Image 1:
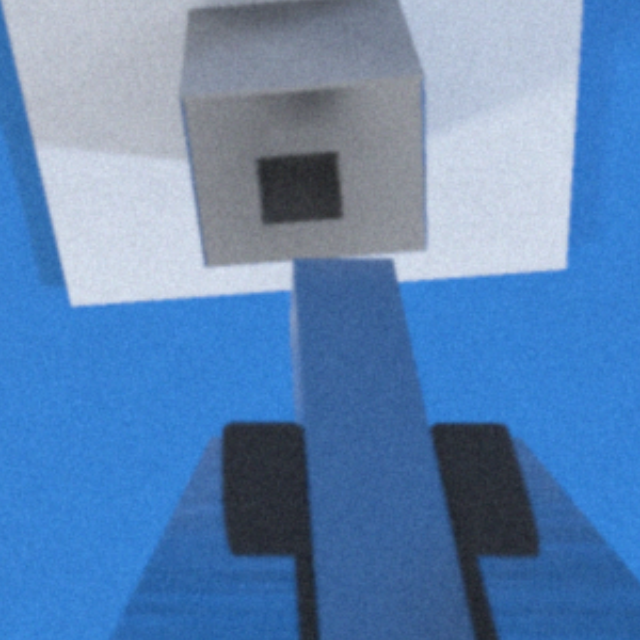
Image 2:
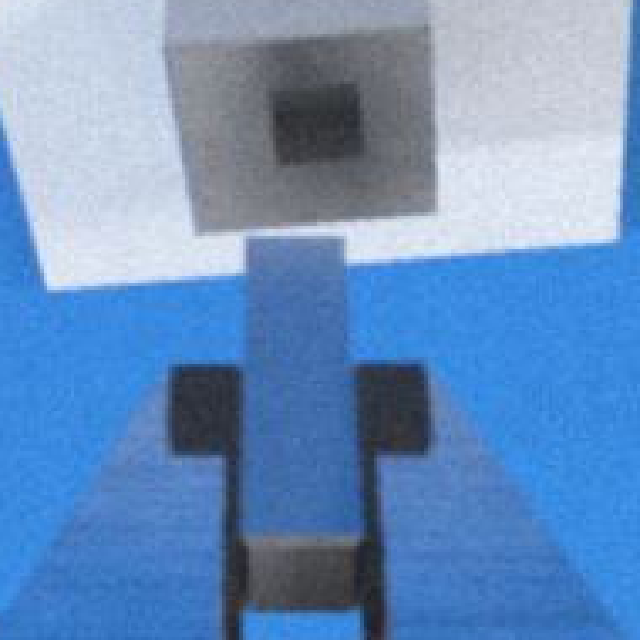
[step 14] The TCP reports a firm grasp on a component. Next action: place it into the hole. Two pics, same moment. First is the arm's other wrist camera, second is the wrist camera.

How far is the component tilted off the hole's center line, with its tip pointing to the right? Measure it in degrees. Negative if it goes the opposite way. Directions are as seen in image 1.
0
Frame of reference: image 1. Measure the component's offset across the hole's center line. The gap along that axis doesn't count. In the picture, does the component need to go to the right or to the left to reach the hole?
It needs to go to the left.
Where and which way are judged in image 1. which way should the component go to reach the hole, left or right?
left
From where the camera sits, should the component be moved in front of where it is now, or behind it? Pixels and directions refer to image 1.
behind
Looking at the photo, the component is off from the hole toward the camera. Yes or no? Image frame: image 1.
Yes
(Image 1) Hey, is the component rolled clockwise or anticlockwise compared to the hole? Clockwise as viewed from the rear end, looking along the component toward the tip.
Clockwise
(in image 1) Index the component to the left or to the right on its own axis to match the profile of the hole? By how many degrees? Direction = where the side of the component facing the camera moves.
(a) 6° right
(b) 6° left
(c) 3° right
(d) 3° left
b
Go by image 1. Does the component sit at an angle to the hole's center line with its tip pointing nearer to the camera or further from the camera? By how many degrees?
0°
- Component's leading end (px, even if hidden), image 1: [339, 292]
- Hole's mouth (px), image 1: [299, 188]
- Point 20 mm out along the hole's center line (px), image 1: [308, 288]
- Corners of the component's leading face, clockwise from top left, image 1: [298, 259], [385, 259], [379, 325], [295, 325]
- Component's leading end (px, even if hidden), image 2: [294, 270]
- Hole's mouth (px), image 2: [316, 125]
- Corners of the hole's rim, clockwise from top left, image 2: [265, 90], [359, 81], [365, 158], [275, 166]
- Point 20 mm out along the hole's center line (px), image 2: [320, 223]
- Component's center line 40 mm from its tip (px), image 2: [300, 534]
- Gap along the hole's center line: 24 mm
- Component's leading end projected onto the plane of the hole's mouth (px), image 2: [291, 147]
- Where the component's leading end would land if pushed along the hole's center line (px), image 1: [323, 169]
